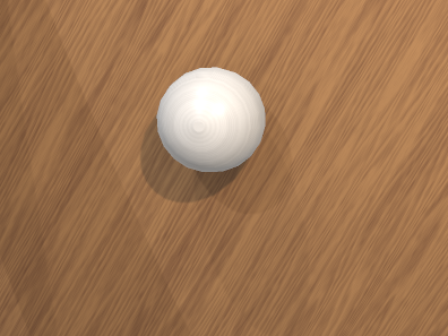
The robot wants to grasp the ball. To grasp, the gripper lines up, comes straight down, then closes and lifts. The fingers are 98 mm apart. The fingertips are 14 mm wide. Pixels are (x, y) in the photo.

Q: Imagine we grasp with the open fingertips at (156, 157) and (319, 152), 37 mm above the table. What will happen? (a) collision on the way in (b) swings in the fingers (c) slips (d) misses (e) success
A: c
